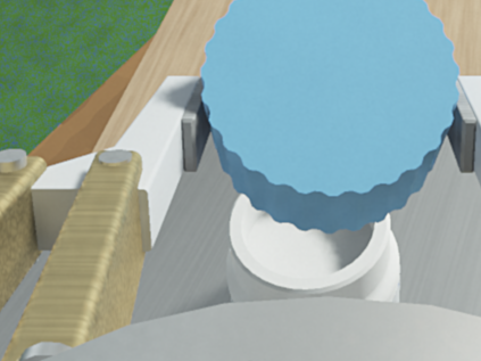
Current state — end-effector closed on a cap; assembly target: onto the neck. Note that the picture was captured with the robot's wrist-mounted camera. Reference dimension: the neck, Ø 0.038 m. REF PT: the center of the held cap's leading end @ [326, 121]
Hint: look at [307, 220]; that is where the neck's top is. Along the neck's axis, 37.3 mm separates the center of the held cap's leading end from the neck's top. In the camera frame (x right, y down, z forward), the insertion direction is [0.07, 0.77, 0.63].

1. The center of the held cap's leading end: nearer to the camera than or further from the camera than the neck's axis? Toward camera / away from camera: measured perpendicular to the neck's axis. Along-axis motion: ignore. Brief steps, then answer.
Bottom at [326, 121], neck at [307, 220]
Gap along the axis ≈ 37.3 mm
Pushed straight on, it lands at [335, 237]
Its miss has a component of 19.8 px nearer to the camera
Scale that way ≈ 3.55 px/mm
Offset = 19.8 / 3.55 = 5.6 mm
So: Nearer
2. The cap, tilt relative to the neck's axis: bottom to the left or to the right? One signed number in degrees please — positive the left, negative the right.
3
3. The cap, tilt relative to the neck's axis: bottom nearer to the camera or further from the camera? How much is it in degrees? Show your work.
If it were straight, the cap would be seen about 45° from end-on
It's seen about 23° from end-on
Its rear end leans 45 - 23 = 22° nearer to the camera, so its bottom points further from the camera
So: Further, 22°
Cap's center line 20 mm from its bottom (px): [329, 75]
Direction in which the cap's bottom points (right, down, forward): [0.00, 0.48, 0.88]
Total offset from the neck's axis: 8.1 mm
